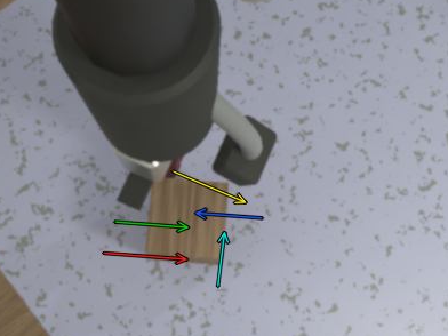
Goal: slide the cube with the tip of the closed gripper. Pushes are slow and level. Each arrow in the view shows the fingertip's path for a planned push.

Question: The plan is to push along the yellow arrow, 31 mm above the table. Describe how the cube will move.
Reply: It slides, and turns clockwise by about 15° (seen from above).
